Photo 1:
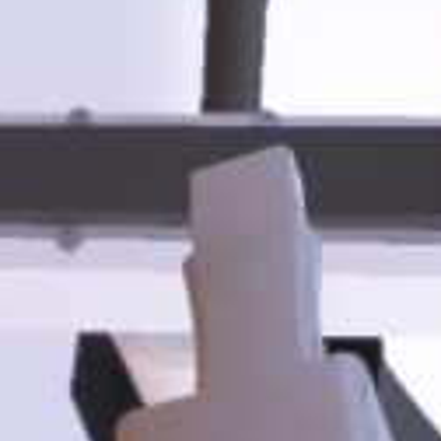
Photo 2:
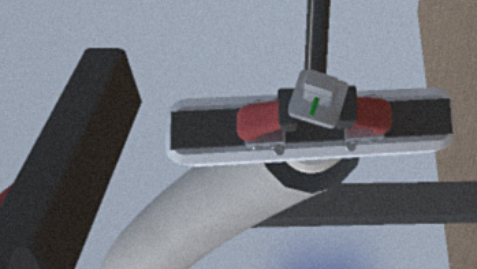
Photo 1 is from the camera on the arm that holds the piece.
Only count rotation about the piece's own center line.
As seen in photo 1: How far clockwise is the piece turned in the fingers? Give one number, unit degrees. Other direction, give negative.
-19

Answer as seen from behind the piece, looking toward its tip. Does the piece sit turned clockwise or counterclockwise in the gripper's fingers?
Counterclockwise
